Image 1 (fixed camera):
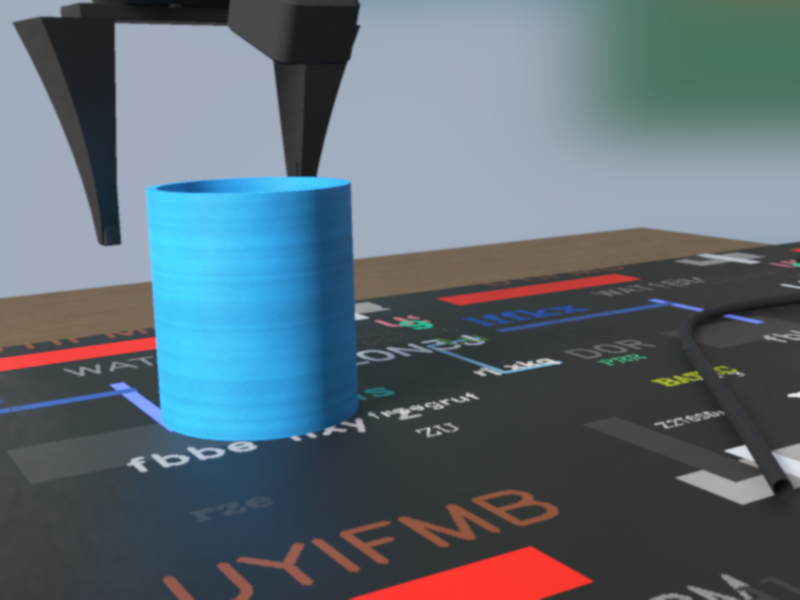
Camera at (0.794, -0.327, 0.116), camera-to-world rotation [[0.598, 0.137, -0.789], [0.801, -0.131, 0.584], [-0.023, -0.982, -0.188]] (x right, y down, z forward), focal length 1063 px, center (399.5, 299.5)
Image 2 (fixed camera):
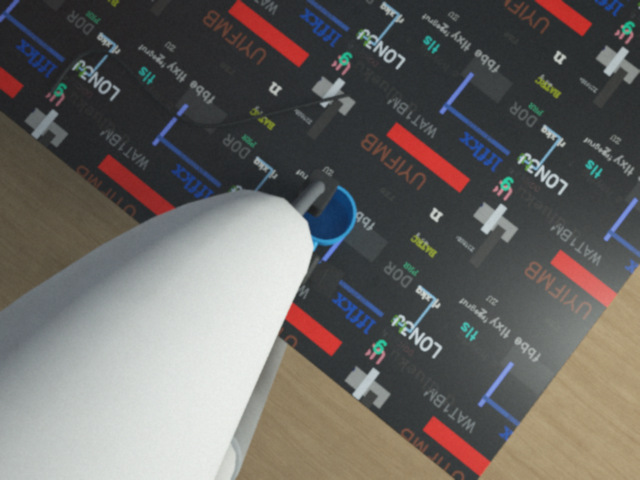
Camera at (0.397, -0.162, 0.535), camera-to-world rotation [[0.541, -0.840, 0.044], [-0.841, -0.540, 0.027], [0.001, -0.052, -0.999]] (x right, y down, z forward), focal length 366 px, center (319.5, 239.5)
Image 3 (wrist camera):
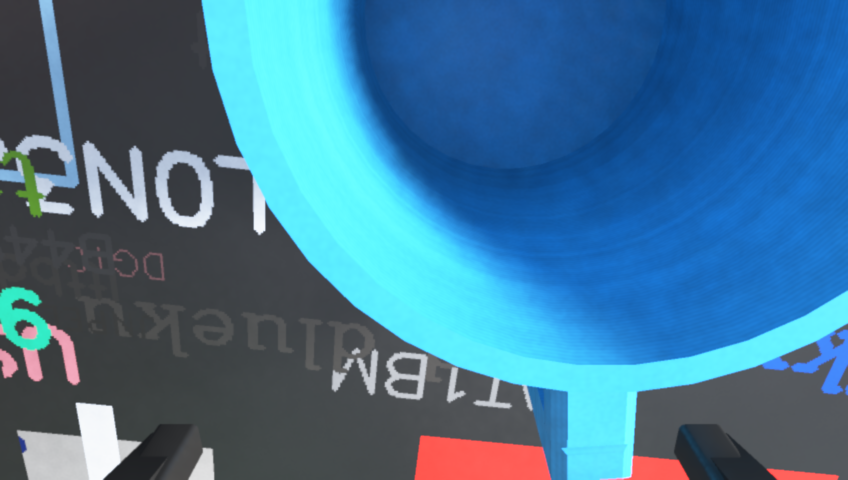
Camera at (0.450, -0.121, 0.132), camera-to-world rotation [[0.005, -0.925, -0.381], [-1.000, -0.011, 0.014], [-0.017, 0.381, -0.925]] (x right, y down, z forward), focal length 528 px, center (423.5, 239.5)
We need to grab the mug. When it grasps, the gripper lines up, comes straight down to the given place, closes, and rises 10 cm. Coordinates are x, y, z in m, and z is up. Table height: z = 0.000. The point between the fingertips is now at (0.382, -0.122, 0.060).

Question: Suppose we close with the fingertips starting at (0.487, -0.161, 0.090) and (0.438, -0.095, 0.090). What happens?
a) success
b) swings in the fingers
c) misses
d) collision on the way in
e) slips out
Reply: c
